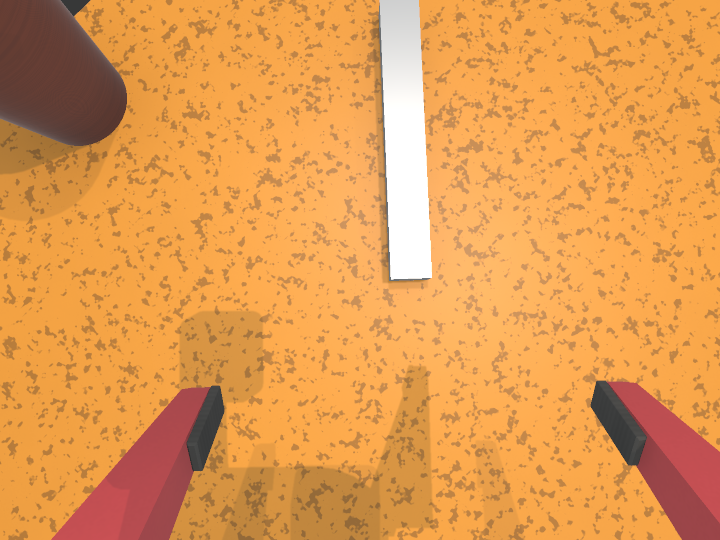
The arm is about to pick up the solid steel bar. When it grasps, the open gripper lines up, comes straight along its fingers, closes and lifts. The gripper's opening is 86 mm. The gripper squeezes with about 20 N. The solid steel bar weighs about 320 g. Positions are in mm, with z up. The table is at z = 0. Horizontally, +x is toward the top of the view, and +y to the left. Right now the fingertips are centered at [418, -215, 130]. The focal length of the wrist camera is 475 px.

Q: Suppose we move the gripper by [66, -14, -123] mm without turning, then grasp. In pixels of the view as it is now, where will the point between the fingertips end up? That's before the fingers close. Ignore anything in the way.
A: [412, 217]

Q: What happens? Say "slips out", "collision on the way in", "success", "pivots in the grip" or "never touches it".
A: success

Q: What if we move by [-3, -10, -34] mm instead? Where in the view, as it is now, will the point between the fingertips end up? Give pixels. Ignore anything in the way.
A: [431, 386]

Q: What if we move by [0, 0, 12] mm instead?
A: [412, 406]

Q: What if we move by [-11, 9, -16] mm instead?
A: [366, 428]

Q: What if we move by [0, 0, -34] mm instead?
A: [397, 374]

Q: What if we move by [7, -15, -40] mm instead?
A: [442, 348]

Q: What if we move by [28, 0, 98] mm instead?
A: [674, 71]

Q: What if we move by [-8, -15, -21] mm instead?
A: [455, 410]
